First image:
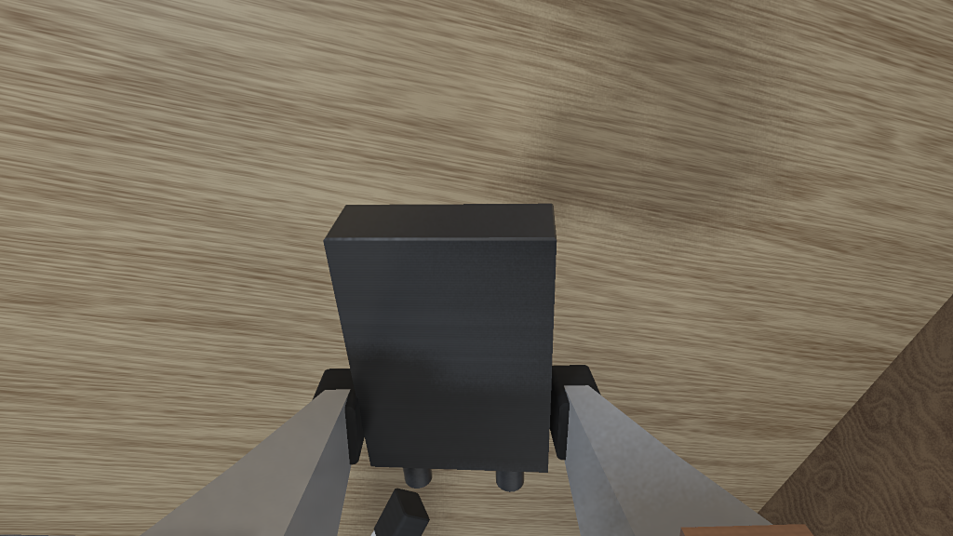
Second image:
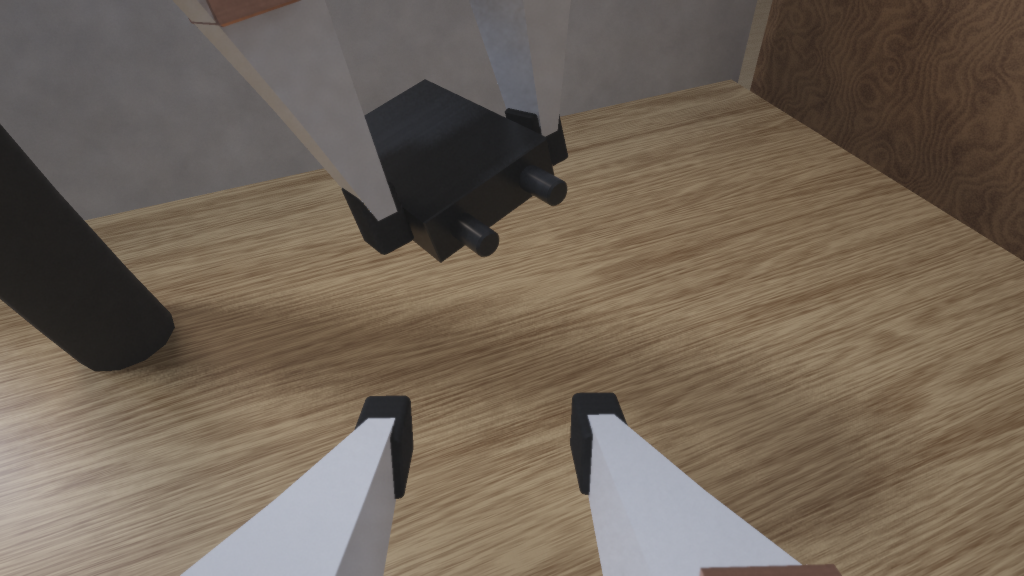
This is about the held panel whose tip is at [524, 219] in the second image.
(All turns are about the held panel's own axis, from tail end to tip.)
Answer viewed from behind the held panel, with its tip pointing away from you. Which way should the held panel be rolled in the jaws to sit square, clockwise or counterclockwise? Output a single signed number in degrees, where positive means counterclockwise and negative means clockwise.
6.2
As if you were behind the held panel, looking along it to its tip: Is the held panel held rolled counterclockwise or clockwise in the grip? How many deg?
Clockwise, 6.2 degrees
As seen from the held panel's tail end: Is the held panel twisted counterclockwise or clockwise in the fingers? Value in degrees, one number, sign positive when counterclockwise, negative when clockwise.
-6.2
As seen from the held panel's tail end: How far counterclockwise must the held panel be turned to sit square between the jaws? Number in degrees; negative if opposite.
6.2
